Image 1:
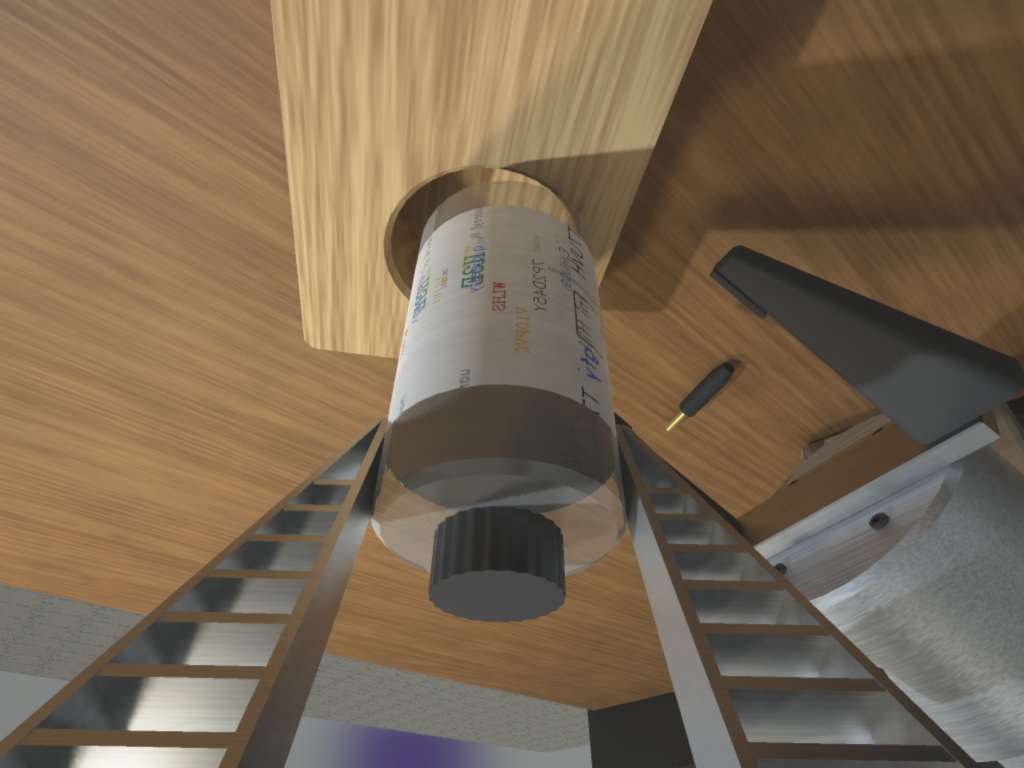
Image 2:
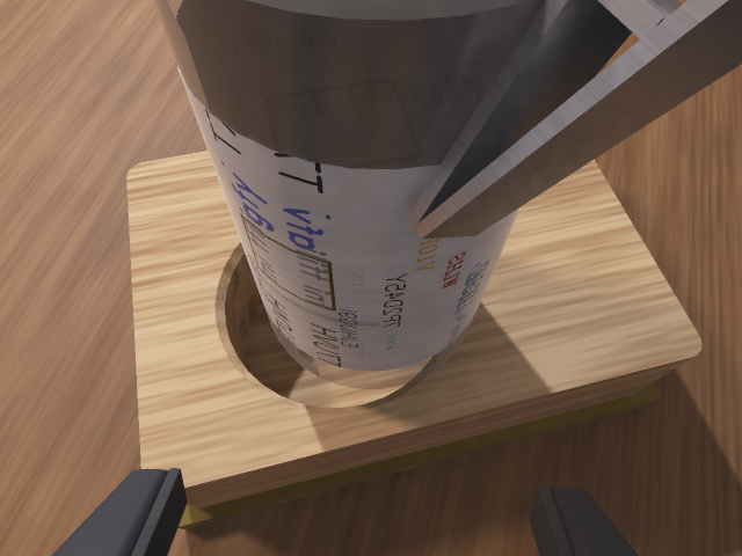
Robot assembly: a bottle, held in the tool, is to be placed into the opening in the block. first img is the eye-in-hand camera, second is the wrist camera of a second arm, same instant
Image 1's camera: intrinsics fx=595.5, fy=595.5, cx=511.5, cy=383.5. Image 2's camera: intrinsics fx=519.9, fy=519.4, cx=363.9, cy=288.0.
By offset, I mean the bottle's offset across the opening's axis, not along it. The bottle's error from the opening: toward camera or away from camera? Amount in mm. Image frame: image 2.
Toward camera, 3.5 mm.
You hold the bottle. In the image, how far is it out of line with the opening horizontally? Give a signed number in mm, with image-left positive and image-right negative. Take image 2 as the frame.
-8.6 mm
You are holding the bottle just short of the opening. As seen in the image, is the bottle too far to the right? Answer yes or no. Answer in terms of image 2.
Yes
